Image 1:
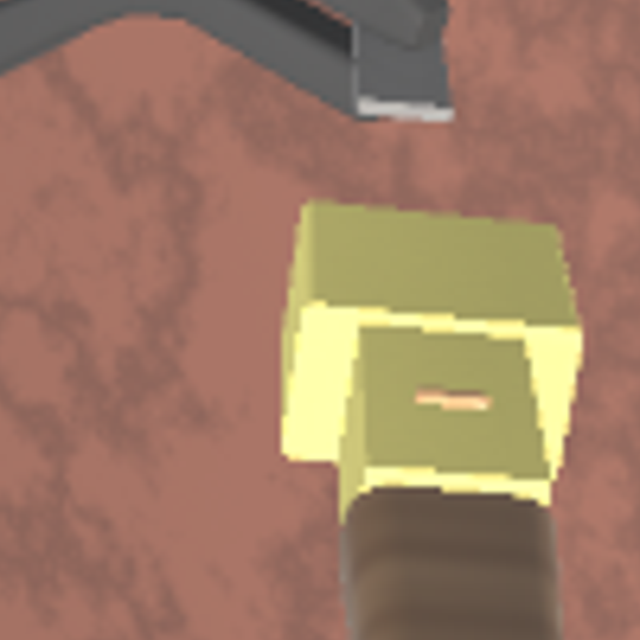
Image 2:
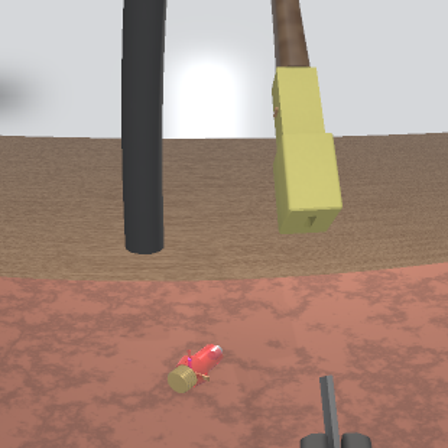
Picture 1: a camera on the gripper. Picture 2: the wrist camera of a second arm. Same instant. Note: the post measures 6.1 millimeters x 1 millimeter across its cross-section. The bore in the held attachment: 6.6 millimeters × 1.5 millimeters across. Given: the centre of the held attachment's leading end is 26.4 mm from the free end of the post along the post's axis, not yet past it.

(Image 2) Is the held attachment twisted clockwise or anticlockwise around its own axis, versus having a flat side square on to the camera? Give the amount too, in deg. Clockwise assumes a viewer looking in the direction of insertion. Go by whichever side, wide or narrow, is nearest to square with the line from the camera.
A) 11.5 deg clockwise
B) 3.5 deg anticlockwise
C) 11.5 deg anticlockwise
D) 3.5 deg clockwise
C
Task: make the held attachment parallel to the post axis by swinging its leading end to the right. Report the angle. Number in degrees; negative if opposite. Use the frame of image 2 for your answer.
0.0
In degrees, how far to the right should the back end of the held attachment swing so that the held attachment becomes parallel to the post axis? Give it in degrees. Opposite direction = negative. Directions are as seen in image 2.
0.0
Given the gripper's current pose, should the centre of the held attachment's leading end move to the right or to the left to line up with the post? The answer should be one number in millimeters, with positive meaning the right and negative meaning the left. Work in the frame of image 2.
0
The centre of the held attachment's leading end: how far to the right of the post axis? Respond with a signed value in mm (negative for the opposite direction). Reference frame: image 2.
0
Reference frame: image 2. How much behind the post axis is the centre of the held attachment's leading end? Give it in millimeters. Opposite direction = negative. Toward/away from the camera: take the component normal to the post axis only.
0
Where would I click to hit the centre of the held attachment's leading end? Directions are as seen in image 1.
(419, 283)
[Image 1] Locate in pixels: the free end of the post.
(405, 111)
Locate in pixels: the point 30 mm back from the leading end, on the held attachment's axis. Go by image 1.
(448, 560)
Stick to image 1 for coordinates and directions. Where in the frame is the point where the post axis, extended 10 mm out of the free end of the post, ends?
(411, 170)
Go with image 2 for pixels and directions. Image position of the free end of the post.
(325, 376)
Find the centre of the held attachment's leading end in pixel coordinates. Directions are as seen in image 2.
(309, 222)
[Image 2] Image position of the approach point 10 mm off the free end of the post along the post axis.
(319, 316)
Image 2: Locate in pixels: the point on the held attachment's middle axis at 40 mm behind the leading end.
(287, 29)
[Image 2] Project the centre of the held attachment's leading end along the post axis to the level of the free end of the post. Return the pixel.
(326, 376)
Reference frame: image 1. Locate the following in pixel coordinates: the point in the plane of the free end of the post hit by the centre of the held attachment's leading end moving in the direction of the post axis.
(402, 111)
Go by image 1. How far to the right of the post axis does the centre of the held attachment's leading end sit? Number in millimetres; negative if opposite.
0
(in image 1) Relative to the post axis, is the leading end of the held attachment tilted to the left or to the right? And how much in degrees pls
Left, 0.2 deg
